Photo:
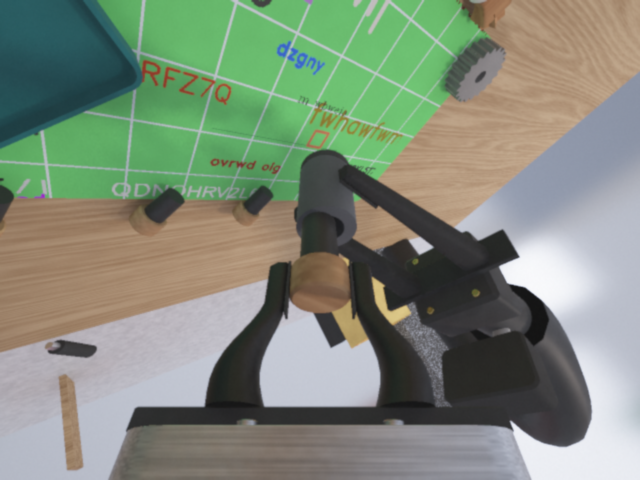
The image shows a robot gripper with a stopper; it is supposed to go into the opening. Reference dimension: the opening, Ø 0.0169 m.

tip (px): (318, 223)
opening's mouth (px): (326, 228)
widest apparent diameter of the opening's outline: 36 px
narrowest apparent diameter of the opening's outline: 25 px
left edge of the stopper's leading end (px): (302, 224)
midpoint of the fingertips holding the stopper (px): (319, 264)
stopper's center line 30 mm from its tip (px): (319, 279)
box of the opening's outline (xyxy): [308, 215, 344, 240]
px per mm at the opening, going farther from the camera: 1.5
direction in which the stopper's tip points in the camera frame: [-0.02, -0.76, 0.65]

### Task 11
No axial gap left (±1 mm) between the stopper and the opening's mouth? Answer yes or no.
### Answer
yes
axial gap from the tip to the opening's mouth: 0 mm
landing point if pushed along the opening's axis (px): (318, 223)
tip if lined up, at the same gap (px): (326, 229)

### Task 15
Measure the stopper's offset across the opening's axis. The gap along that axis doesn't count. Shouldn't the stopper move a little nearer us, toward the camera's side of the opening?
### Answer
No

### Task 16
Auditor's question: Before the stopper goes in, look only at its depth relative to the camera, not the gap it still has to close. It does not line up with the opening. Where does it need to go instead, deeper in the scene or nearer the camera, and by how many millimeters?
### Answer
Deeper in the scene, 4 mm

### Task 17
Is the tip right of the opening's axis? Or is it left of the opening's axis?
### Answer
left

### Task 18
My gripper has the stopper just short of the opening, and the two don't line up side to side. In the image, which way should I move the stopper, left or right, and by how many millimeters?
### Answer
Right, 4 mm
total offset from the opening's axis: 5 mm
